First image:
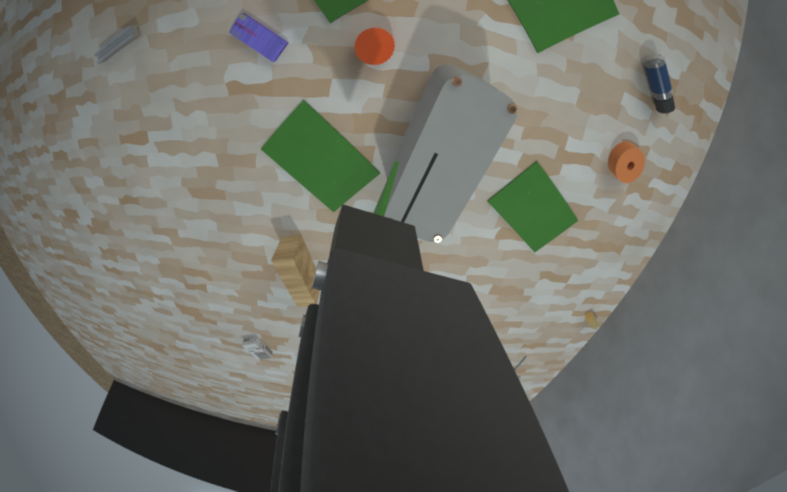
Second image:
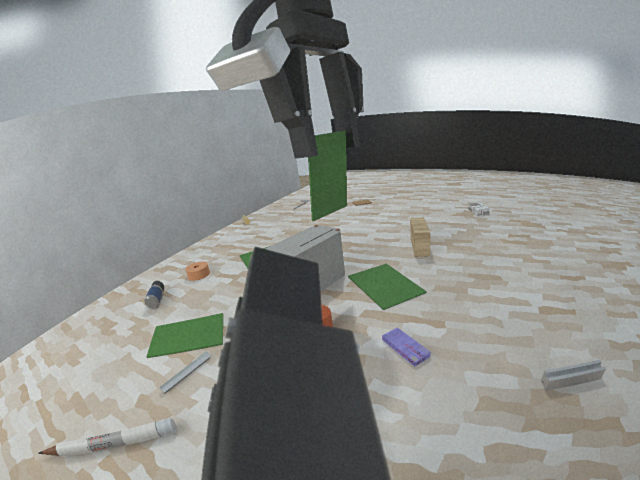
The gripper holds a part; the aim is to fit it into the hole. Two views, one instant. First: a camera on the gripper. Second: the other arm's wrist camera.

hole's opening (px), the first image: [417, 191]
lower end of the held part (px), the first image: [377, 206]
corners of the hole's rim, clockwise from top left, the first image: [434, 152], [438, 154], [402, 226], [398, 225]
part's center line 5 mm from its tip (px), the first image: [376, 211]
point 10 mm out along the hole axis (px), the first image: [418, 200]
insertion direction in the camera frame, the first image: [0.02, -0.63, 0.78]
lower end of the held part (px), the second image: [330, 213]
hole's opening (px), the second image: [317, 237]
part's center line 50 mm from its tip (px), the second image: [328, 166]
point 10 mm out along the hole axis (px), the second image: [316, 229]
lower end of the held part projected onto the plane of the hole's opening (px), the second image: [333, 240]
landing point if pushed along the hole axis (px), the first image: [380, 179]
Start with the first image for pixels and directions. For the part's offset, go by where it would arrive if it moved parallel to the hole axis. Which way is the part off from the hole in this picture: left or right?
left
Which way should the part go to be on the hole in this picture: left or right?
right
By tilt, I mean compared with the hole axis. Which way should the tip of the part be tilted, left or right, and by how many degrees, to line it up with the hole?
Left, 6 degrees
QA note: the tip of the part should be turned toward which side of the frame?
Left
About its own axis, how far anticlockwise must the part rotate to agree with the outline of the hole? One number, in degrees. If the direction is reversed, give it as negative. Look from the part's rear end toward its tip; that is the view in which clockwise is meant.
0
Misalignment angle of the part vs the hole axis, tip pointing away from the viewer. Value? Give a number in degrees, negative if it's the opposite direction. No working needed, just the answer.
+2
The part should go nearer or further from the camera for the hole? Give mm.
Further, 8.2 mm.
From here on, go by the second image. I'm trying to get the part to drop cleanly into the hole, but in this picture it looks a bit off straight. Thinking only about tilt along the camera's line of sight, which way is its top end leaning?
Toward the camera
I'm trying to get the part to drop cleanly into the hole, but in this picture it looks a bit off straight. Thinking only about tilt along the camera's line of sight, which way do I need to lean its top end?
Away from the camera
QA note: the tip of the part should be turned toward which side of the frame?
Right
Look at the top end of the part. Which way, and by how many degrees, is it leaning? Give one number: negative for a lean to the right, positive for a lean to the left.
-4°
